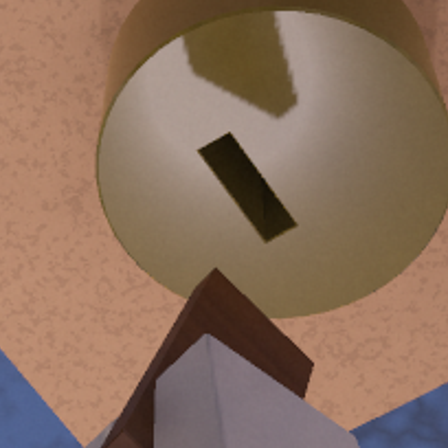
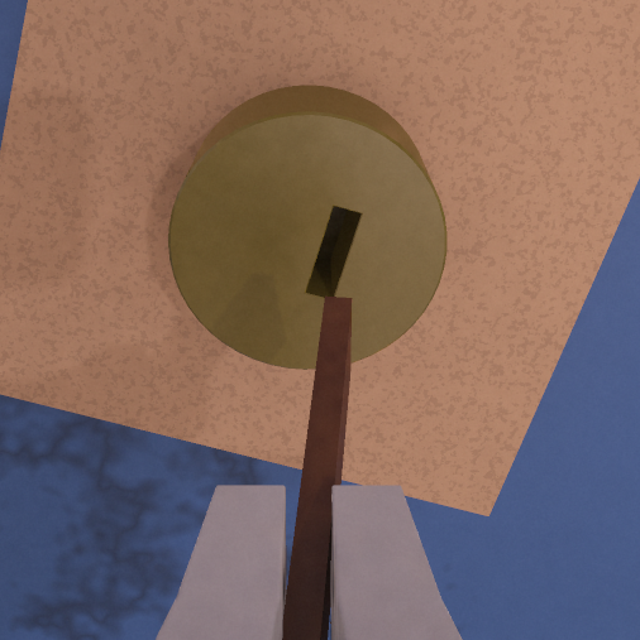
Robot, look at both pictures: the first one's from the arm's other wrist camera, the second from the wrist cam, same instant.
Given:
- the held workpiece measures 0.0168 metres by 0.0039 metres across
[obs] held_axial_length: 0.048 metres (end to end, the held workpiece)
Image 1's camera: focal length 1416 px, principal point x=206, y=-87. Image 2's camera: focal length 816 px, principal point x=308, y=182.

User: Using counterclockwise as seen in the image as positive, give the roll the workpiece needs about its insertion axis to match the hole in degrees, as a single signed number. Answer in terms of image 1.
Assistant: -16
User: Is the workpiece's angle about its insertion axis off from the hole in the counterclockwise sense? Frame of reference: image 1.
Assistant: Yes.
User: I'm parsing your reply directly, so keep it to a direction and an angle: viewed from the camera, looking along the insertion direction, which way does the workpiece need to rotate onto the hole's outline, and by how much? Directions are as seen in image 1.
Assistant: clockwise 16°
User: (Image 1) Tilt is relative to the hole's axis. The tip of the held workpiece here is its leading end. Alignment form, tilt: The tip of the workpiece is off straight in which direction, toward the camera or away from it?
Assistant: The tip is off straight by 18° away from the camera.
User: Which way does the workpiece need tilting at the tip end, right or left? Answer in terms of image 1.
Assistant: Left
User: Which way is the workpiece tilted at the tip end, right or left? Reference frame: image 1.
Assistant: Right
